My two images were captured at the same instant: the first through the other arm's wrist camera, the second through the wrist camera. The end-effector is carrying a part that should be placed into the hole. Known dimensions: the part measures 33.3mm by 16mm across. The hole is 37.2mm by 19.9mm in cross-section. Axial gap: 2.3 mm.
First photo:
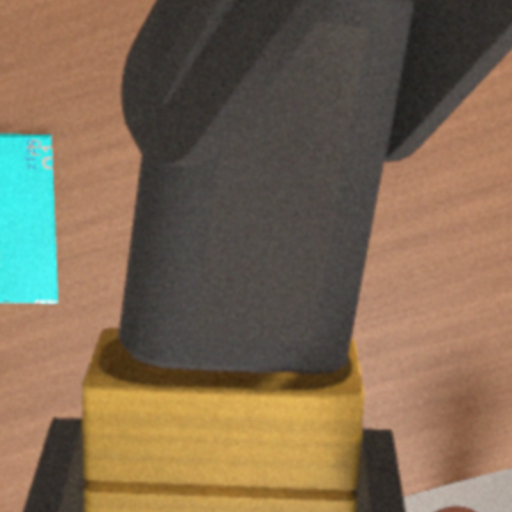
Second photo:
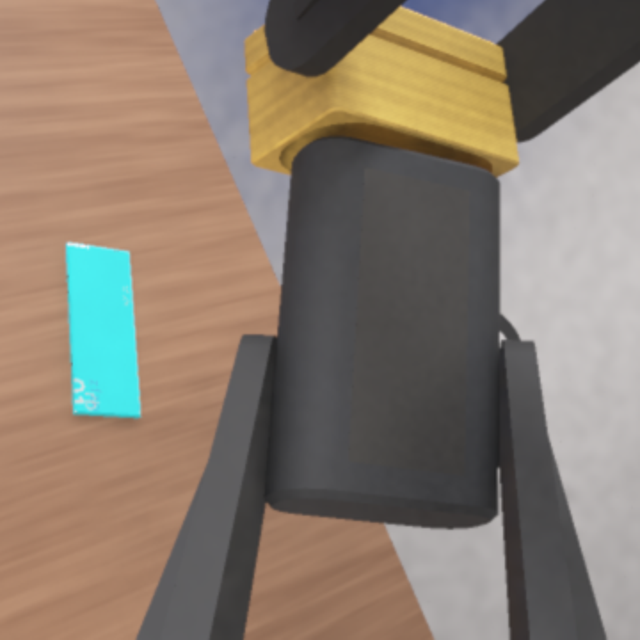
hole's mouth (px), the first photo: [225, 359]
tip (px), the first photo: [233, 353]
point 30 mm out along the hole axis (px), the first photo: [231, 160]
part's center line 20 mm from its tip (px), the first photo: [254, 219]
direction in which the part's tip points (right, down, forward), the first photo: [-0.15, 0.95, 0.26]
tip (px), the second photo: [398, 169]
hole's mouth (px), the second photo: [389, 165]
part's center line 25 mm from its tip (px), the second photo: [391, 320]
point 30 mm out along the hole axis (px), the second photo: [408, 345]
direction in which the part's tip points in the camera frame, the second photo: [0.03, -0.92, 0.40]
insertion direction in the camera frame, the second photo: [-0.11, -0.92, 0.38]
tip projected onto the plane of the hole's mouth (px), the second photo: [396, 156]
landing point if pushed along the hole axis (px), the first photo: [232, 368]

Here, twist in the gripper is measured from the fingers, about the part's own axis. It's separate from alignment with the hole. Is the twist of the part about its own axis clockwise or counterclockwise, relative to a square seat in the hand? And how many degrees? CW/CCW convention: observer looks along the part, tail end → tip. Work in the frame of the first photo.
24 degrees clockwise

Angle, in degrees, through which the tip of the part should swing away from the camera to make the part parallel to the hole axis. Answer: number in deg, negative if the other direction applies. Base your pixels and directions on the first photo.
4

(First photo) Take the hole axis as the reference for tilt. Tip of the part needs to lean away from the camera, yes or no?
Yes

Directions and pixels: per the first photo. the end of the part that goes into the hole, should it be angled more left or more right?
right

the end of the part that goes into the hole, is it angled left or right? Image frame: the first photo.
left

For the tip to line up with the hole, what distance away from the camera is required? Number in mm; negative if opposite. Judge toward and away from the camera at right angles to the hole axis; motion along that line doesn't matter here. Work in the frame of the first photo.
3.1

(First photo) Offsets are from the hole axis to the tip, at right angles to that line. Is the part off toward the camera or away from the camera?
toward the camera

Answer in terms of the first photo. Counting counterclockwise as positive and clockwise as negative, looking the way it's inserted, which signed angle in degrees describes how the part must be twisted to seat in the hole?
-17°

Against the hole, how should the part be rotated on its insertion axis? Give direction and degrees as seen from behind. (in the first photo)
Clockwise 17°

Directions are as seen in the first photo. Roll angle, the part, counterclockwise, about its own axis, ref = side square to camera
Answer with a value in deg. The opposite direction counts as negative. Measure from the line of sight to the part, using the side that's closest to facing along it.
19
